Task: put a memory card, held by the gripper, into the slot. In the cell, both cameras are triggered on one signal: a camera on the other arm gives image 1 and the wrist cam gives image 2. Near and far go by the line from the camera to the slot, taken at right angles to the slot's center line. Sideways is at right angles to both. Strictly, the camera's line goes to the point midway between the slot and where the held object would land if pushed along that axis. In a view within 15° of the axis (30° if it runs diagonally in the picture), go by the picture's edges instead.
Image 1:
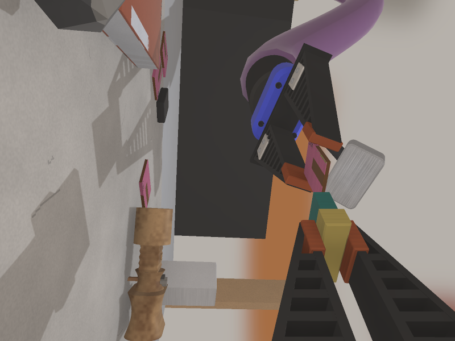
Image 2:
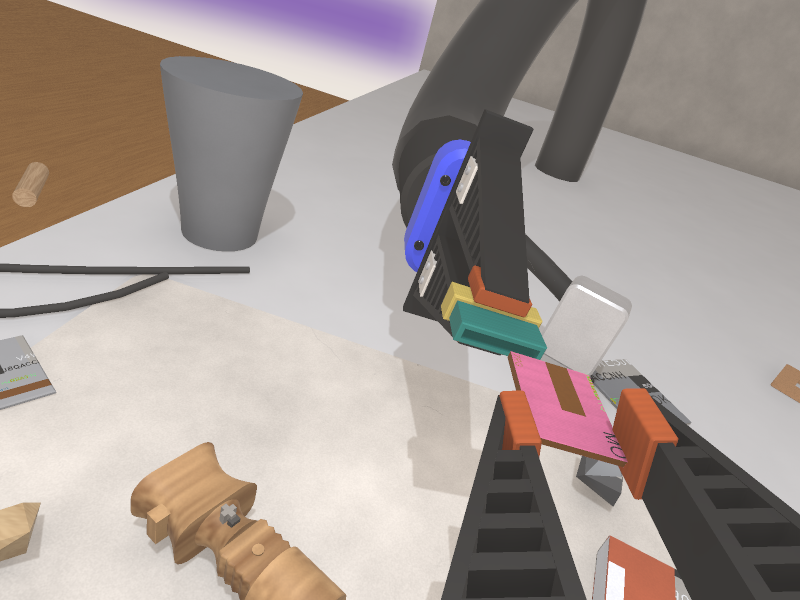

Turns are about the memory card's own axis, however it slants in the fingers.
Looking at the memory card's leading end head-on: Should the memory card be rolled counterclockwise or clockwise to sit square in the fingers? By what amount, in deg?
19.8° clockwise
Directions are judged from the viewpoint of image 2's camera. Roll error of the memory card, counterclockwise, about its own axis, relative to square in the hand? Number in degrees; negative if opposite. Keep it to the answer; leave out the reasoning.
-19.8
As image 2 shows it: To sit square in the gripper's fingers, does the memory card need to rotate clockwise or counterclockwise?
counterclockwise
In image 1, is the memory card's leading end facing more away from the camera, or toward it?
toward
